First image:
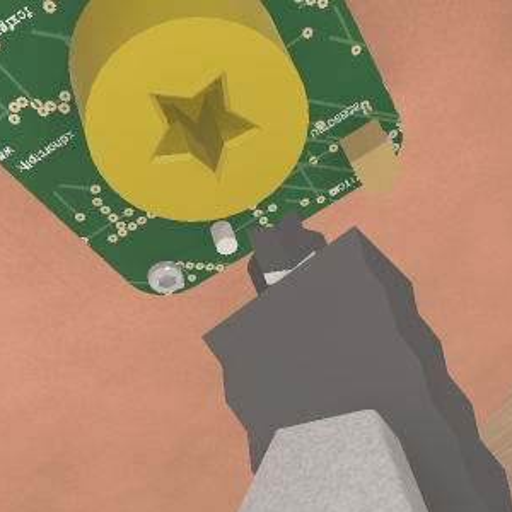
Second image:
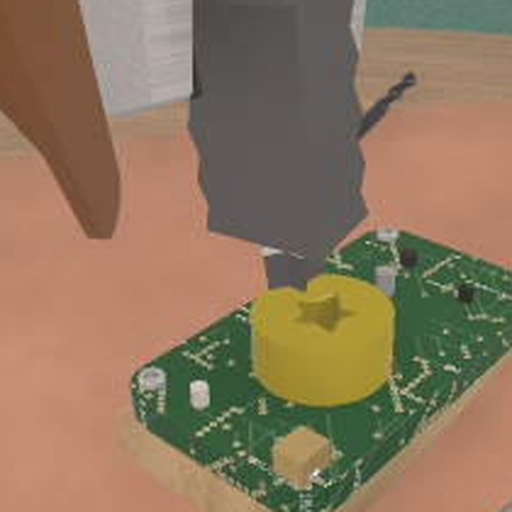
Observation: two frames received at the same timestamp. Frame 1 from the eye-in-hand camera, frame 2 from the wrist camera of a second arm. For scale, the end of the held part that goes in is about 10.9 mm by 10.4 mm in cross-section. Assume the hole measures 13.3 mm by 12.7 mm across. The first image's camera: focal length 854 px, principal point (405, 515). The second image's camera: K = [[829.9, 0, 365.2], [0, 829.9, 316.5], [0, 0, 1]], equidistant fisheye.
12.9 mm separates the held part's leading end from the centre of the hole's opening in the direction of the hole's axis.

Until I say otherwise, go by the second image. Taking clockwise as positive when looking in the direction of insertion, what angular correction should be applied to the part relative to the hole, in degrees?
8°

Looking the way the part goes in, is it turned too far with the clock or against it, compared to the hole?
Against it

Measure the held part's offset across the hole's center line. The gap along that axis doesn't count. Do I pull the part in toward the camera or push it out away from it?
Push it out away from the camera, 8.8 mm.

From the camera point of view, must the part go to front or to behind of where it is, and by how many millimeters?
To behind, 8.8 mm

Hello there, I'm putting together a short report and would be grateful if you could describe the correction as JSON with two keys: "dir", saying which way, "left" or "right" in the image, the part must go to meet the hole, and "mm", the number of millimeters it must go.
{"dir": "right", "mm": 5.1}

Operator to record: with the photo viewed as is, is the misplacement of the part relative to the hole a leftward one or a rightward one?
Leftward

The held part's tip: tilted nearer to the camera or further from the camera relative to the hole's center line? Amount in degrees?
further, 5°

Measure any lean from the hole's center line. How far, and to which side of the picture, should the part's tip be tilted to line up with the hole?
5° to the left

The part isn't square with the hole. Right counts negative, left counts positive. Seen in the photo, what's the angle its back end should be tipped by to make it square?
-5°
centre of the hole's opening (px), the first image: (201, 130)
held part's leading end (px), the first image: (279, 240)
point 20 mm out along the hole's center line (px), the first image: (241, 236)
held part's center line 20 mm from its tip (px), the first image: (334, 364)
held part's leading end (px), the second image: (294, 276)
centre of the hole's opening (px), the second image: (322, 310)
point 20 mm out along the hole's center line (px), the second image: (322, 217)
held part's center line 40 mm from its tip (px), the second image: (267, 62)
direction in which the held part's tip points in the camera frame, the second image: [0.05, 0.78, 0.63]
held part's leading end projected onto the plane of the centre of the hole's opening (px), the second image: (295, 336)
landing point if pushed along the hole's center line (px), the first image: (254, 176)

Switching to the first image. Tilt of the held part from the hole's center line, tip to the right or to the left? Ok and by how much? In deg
left, 1°
